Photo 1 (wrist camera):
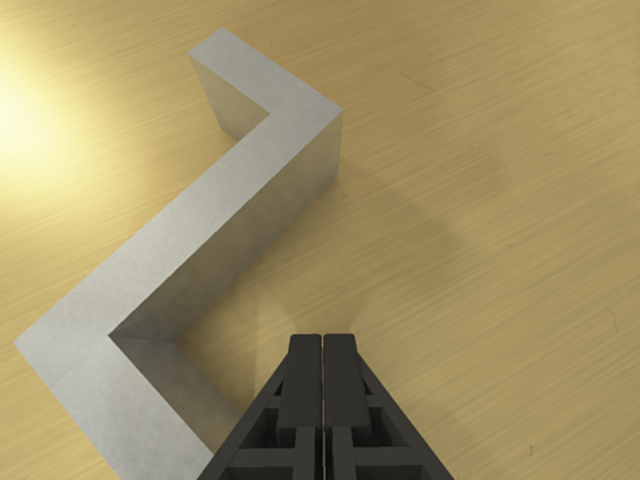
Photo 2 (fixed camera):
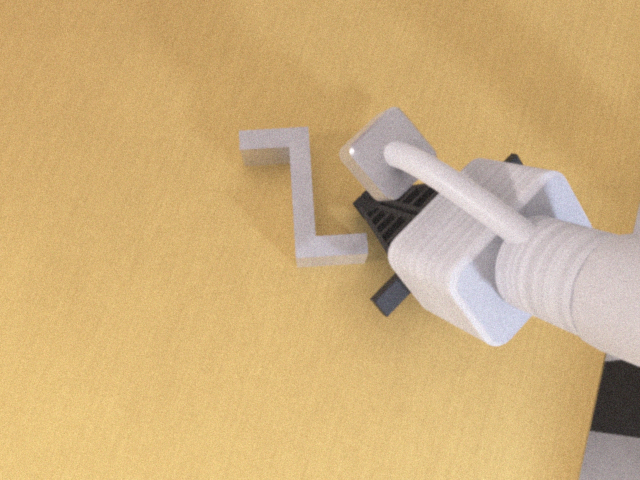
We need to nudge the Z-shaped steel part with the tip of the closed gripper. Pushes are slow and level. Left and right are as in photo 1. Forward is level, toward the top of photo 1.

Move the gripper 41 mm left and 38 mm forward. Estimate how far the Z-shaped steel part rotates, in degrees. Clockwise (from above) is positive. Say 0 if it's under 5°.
19

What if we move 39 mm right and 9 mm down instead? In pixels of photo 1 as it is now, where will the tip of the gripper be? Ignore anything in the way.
(457, 359)

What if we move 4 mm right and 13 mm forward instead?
(336, 307)

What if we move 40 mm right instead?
(472, 359)

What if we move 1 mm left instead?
(320, 357)
